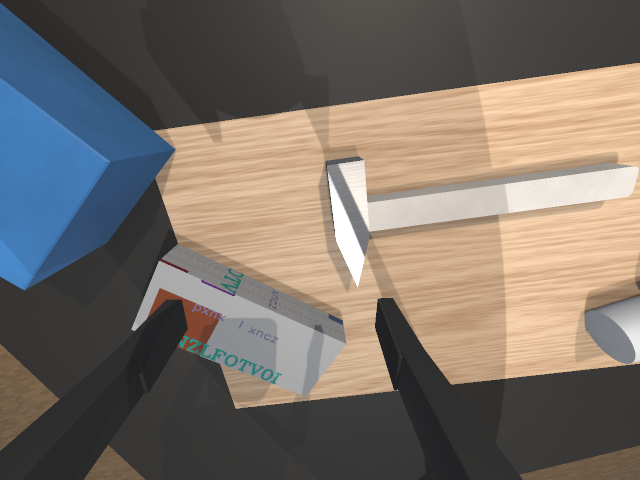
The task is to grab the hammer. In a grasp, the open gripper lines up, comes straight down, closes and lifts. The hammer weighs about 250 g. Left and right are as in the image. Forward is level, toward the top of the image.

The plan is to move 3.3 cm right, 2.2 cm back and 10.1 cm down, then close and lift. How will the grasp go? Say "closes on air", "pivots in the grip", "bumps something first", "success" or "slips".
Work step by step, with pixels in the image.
Open fingertips: (303, 246) and (391, 246)
Their height above the table: 0.8 cm
Way in: clear.
The fingers overlap it by 1.3 cm from their tips.
Width at the pads: 1.6 cm
Once gripped, the pads press on it about 15° from head-on.
Weight: about 250 g
Center of mass: (365, 211), 2.7 cm horizontally from the middle of where it's gripped
The pads can hold that.
Answer: success

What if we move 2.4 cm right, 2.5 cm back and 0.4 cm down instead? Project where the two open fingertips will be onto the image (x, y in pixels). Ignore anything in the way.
(270, 363) and (434, 361)

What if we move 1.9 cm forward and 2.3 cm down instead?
(202, 231) and (367, 231)

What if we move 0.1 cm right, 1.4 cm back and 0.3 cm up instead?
(191, 357) and (376, 355)

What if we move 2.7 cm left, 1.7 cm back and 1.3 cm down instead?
(137, 331) and (296, 330)

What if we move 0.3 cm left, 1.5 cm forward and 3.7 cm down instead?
(208, 228) and (353, 228)

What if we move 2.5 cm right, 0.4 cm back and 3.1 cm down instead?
(278, 275) and (419, 274)

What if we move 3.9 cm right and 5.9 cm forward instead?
(305, 106) and (554, 109)

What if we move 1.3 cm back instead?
(191, 345) and (372, 344)
